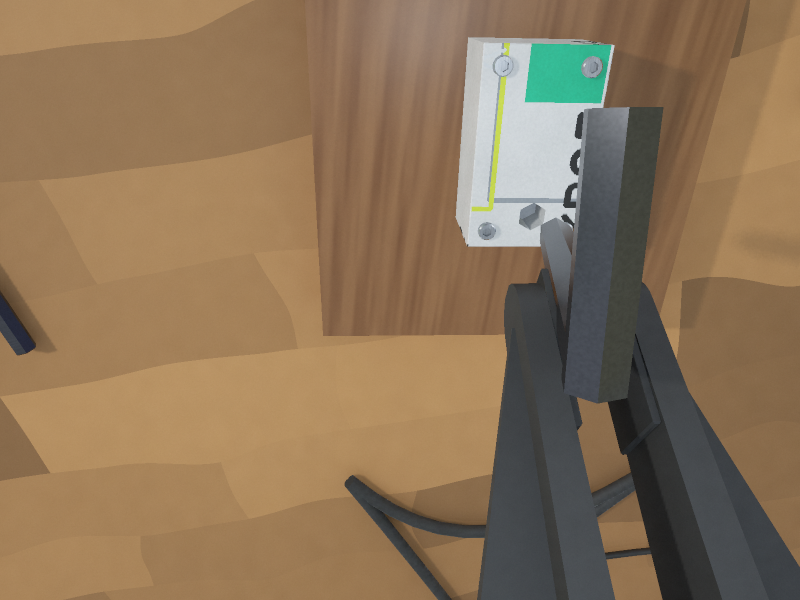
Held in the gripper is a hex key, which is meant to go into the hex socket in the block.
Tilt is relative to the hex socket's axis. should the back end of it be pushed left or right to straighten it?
right

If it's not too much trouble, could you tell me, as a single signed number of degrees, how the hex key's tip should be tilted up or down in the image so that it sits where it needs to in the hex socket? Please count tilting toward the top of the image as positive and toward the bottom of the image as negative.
+10.3°

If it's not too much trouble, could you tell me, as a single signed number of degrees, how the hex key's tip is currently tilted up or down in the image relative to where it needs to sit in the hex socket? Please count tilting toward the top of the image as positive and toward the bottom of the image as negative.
-10.3°

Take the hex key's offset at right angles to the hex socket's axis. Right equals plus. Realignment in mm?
1 mm

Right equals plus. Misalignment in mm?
-1 mm

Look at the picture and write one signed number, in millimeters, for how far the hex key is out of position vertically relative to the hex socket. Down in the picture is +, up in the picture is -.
-4 mm

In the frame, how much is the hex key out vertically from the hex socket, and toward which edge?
4 mm, toward the top edge

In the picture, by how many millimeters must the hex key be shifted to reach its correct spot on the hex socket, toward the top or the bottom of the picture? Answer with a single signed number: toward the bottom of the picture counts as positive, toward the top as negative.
+4 mm
